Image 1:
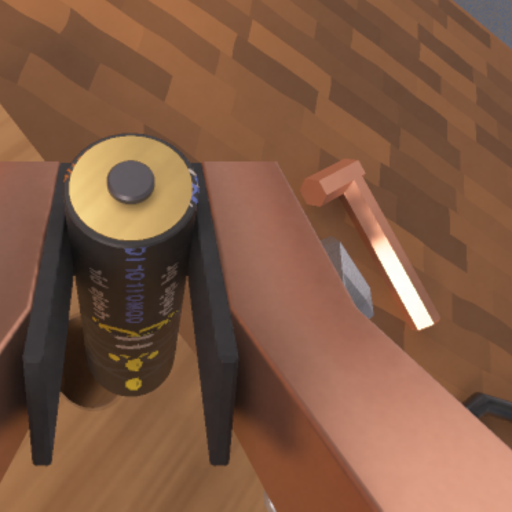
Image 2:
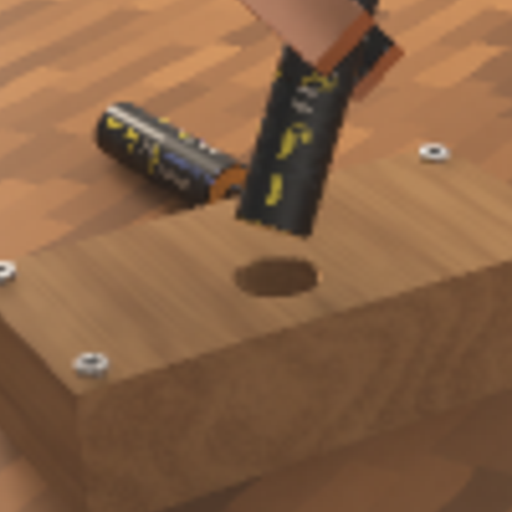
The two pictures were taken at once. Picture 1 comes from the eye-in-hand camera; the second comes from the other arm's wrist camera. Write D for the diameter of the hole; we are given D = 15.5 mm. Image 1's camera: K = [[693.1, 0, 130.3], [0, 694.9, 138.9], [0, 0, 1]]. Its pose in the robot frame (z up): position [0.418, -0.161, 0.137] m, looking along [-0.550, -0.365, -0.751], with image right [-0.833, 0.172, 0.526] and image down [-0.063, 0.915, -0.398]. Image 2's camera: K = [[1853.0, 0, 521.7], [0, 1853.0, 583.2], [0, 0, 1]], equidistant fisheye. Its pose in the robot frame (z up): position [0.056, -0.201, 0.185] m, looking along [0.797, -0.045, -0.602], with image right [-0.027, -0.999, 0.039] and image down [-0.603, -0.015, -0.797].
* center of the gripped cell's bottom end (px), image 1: (130, 352)
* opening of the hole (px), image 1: (92, 359)
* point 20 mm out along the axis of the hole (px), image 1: (156, 338)
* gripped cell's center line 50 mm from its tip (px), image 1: (130, 185)
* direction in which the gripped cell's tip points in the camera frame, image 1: [0.00, 0.60, 0.80]
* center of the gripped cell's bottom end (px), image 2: (271, 230)
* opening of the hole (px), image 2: (277, 276)
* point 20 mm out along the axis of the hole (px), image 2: (274, 176)
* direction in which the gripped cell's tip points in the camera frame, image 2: [-0.27, 0.96, 0.11]
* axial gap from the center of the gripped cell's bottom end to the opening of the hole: 1.01 cm
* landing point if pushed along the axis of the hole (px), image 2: (273, 279)
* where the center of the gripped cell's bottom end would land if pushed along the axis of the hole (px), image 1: (100, 362)

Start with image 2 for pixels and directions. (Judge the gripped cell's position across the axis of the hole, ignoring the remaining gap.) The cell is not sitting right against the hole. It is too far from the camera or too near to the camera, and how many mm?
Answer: Too near to the camera, by 1.4 mm.

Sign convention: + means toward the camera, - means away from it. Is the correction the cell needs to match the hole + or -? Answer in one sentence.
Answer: The correction is -.

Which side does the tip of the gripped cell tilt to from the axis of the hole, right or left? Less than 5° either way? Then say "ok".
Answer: left

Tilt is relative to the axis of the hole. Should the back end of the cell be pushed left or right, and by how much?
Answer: Left, 17°

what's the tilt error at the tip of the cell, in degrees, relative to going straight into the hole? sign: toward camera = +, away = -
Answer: +28°

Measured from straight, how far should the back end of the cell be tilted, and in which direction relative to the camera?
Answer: 28°, toward the camera

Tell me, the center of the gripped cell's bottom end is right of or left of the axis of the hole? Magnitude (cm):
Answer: left, 0.07 cm
